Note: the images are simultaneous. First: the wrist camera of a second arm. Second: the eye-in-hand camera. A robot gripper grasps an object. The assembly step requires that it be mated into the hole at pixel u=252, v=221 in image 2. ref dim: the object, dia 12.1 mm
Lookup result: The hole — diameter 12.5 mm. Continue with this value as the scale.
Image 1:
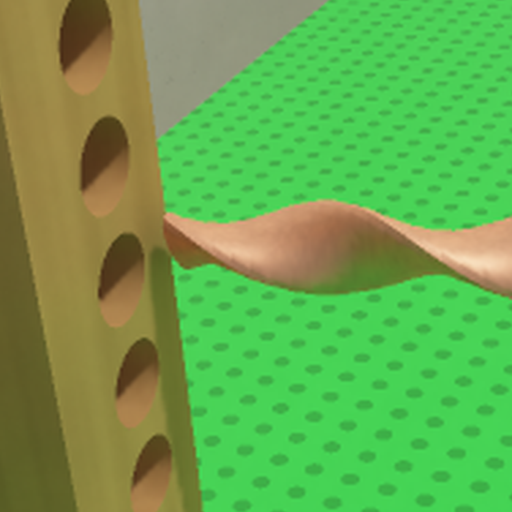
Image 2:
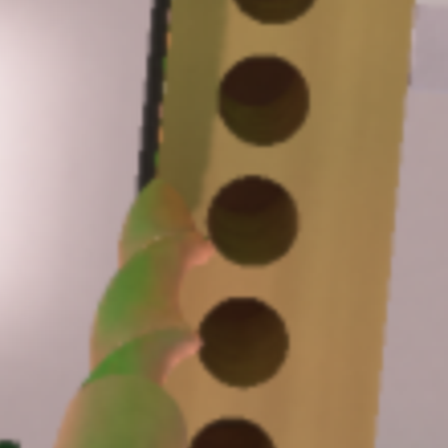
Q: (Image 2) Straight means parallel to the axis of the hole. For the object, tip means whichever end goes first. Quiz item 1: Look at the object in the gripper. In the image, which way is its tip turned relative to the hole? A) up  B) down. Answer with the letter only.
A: A
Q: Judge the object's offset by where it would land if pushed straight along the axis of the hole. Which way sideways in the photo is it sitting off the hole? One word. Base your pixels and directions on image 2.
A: left
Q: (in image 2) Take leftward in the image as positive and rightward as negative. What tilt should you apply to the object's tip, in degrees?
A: 4°
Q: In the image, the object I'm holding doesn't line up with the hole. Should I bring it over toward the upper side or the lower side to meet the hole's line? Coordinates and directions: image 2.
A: lower
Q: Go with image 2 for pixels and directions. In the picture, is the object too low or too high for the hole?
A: It's too high in the picture.
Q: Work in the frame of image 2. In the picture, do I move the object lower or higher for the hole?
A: Move it lower in the picture.
